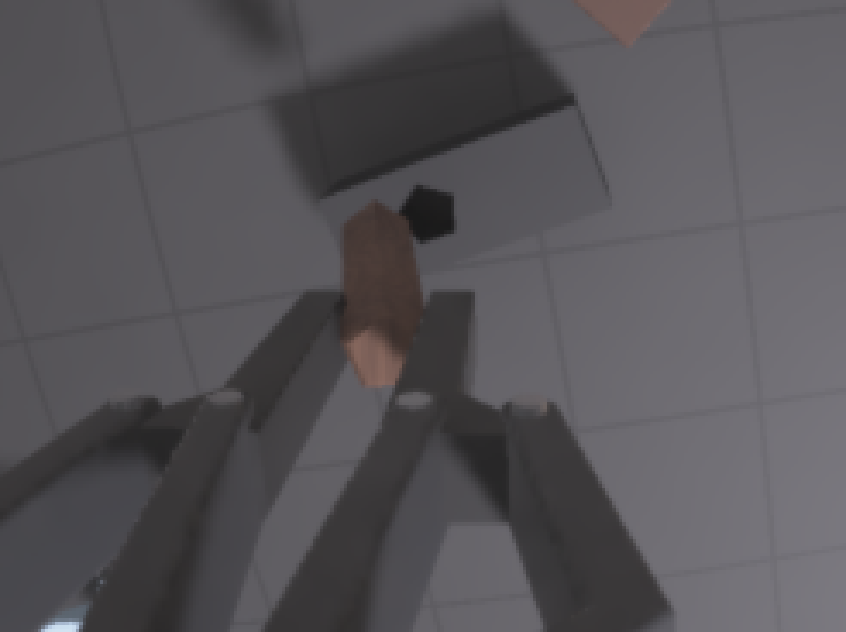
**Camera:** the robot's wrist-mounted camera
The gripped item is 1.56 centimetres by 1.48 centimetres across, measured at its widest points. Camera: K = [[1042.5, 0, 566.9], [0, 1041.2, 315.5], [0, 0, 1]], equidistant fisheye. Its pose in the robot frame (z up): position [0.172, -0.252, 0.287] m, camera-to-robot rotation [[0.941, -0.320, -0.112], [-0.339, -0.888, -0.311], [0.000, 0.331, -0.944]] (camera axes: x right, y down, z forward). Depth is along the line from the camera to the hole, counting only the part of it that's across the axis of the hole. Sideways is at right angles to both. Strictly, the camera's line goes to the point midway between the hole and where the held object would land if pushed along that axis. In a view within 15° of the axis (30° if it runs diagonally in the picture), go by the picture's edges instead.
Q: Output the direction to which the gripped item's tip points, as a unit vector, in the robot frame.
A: [-0.17, 0.10, -0.98]
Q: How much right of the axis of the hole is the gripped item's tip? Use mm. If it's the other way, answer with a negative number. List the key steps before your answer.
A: Tip at x=376, y=230, hole at x=428, y=214
Gap along the axis ≈ 21.4 mm
Pushed straight in, it lands at x=390, y=210
Its miss has a component of 34.2 px left
Scale that way ≈ 3.84 px/mm
Offset = 34.2 / 3.84 = 8.9 mm
Answer: -8.9
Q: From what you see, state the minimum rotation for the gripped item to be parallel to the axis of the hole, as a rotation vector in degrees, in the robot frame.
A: [-6, -10, 0]
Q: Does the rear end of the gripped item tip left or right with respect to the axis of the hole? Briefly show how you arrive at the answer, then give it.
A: Tip at x=376, y=230
50 mm back along its center line: x=382, y=304
If it were straight, that would be at x=331, y=296
The difference has a component of 47.6 px right
At about 5.12 px/mm, that's 47.6 / 5.12 = 9.3 mm
Its rear end leans asin(9.3 / 50) = 11° that way, so its tip points left
Answer: Right
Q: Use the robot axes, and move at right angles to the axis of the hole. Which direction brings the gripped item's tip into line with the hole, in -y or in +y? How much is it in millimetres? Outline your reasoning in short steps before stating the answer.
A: Move right ≈ 8.9 mm, along [0.60, -0.80, 0.00]
Move away from the camera ≈ -4.3 mm, along [-0.80, -0.60, 0.00]
y: 8.9 × -0.8 + -4.3 × -0.6 = -4.5 mm
Answer: -y, 4.5 mm
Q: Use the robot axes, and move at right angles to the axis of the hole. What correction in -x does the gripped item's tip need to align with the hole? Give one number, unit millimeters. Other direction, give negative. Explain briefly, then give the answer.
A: Move right ≈ 8.9 mm, along [0.60, -0.80, 0.00]
Move away from the camera ≈ -4.3 mm, along [-0.80, -0.60, 0.00]
x: 8.9 × 0.6 + -4.3 × -0.8 = 8.8 mm
Answer: -8.8
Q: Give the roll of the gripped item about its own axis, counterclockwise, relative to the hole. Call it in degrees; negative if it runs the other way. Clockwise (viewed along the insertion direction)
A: -20
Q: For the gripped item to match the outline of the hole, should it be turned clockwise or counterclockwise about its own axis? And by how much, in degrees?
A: Counterclockwise, 20 degrees
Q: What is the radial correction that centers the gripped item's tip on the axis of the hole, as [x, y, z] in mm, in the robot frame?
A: [8.8, -4.5, 0.0]
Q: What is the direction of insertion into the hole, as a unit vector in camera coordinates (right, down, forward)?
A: [0.00, -0.33, 0.94]
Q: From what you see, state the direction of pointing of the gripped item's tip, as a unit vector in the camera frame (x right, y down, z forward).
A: [-0.20, -0.36, 0.91]
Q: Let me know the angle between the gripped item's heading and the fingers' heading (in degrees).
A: 12 degrees
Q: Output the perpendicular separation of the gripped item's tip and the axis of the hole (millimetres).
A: 9.9 mm
